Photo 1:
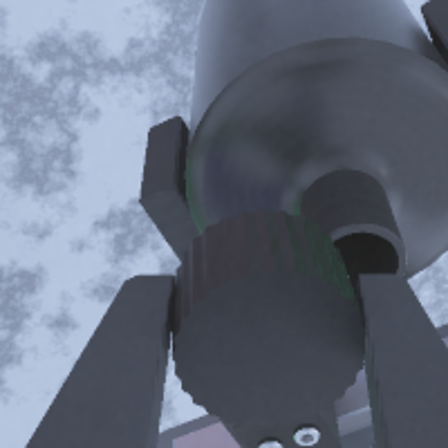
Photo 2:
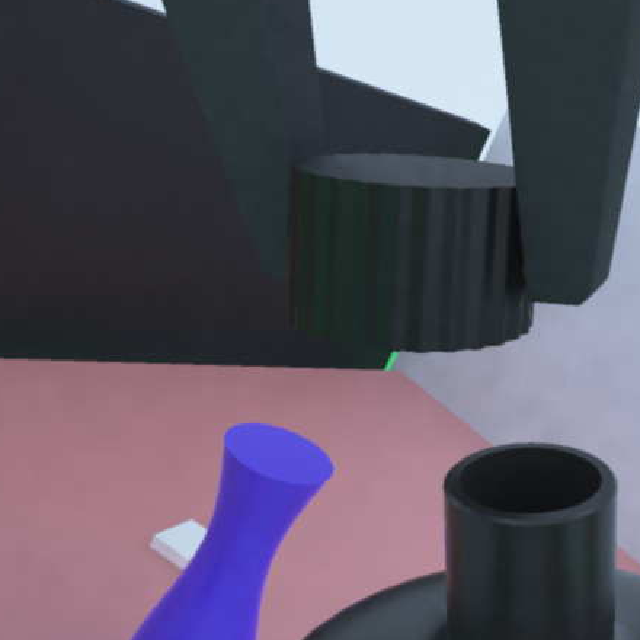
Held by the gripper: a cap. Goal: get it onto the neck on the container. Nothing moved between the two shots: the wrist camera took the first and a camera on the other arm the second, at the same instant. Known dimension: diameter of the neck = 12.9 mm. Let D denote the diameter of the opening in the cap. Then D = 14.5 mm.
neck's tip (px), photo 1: (358,265)
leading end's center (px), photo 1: (260,284)
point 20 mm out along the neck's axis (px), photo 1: (387,380)
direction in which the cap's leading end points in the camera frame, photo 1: [-0.10, -0.42, 0.90]
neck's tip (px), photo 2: (530,478)
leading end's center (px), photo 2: (411,316)
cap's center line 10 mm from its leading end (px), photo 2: (417,195)
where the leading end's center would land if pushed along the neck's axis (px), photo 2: (415,423)
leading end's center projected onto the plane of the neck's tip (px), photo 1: (257,237)

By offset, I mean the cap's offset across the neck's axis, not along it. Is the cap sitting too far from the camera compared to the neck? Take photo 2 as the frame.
Yes

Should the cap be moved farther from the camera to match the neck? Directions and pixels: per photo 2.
No

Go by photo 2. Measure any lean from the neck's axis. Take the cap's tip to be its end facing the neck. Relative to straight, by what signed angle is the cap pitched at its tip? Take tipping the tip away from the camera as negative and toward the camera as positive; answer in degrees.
+2.3°

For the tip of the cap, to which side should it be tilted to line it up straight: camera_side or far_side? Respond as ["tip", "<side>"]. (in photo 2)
["tip", "far_side"]

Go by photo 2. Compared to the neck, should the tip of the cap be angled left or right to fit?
Right.

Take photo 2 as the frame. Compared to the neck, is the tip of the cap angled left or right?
Left.
